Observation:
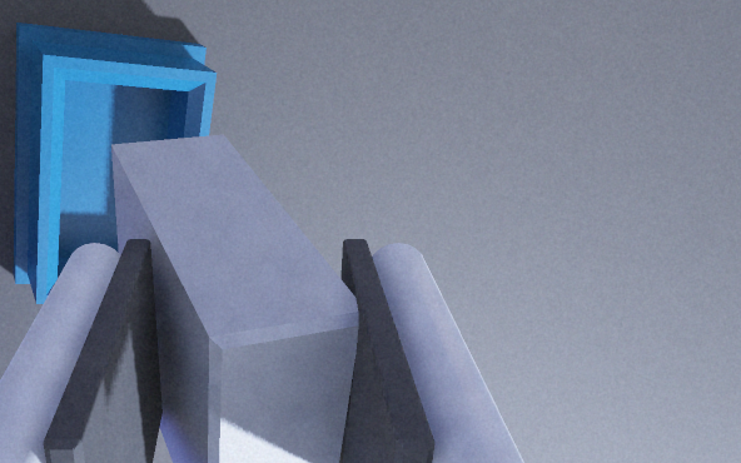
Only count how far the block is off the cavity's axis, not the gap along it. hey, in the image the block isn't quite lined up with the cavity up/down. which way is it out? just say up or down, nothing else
up
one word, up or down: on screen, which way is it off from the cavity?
up
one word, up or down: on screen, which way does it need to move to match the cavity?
down
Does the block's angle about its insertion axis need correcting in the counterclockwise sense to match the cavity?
No.
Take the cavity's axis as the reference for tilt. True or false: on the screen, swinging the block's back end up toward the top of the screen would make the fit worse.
False
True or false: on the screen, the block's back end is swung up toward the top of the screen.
False
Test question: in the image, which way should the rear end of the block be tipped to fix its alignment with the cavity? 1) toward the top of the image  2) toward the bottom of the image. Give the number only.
1
